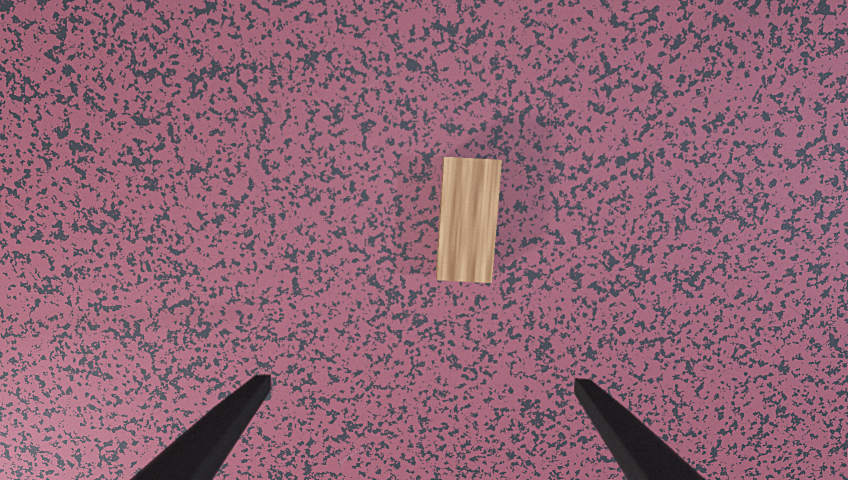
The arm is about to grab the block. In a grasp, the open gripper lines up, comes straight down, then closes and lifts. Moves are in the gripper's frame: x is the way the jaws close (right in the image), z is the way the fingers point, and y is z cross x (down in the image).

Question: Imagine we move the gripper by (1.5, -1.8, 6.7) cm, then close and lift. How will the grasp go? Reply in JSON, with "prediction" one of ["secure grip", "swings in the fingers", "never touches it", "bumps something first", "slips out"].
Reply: {"prediction": "never touches it"}

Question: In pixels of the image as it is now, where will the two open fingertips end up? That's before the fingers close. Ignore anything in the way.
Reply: (357, 266) and (563, 268)

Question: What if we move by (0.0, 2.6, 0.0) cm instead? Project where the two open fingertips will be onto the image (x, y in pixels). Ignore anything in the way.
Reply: (275, 465) and (568, 469)

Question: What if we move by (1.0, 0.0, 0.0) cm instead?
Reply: (305, 381) and (608, 385)

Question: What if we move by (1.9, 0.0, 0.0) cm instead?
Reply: (338, 382) and (641, 385)

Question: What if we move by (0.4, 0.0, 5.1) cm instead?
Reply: (324, 320) and (544, 323)
